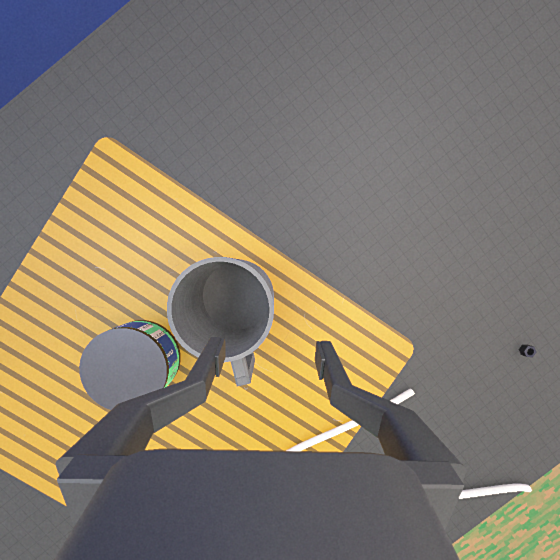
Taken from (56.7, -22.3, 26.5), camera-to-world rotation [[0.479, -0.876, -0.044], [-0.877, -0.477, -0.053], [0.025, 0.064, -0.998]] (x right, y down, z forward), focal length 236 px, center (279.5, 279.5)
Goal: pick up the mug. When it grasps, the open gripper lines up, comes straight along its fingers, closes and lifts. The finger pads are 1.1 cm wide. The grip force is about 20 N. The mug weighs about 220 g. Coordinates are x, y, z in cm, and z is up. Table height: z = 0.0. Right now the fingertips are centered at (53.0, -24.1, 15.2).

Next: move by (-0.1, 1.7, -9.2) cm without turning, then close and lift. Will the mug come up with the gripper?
Yes.

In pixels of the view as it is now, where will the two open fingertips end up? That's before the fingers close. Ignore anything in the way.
(229, 301) and (279, 303)

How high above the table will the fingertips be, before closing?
6.0 cm

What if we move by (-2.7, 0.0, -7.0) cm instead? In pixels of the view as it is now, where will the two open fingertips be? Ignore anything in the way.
(227, 345) and (283, 347)

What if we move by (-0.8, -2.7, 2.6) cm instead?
(263, 419) and (376, 421)

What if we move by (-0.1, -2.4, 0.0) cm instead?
(268, 371) and (356, 374)

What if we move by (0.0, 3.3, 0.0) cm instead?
(164, 315) and (256, 318)

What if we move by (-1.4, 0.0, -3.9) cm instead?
(227, 344) and (294, 346)

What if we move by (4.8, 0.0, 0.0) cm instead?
(272, 260) and (363, 263)

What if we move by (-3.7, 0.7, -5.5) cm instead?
(208, 361) and (269, 362)

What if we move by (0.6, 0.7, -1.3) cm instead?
(224, 323) and (305, 326)
